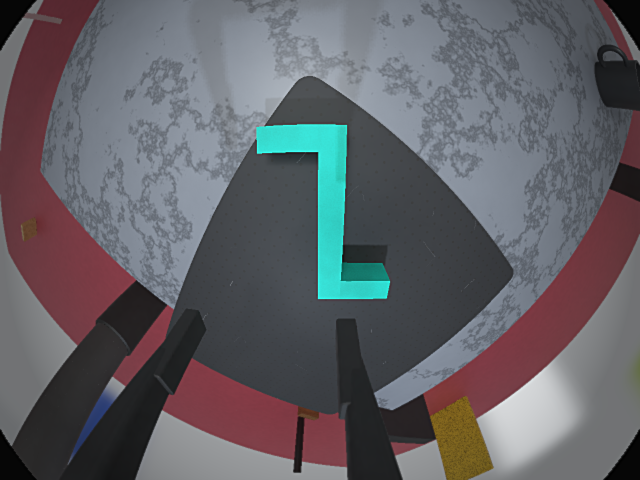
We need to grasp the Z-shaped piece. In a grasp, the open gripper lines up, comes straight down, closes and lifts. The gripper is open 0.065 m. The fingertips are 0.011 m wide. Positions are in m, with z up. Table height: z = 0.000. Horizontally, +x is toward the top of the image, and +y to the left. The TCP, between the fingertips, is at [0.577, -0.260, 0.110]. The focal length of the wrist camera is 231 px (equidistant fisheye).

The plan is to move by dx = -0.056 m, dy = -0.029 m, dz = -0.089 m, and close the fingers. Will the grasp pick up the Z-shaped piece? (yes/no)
no

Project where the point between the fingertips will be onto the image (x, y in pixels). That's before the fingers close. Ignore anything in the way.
[326, 301]

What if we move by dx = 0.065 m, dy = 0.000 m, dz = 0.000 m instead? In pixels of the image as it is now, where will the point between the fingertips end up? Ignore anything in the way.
[244, 182]

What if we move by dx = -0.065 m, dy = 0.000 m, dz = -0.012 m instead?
[283, 378]

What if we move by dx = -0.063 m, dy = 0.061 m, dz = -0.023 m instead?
[207, 356]

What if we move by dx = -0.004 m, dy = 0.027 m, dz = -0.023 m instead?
[228, 299]

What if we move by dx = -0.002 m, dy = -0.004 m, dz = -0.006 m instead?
[276, 321]

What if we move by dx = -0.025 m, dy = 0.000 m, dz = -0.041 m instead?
[282, 310]

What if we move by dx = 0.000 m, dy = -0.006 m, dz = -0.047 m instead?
[290, 273]

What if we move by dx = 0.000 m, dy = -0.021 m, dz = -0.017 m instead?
[312, 305]
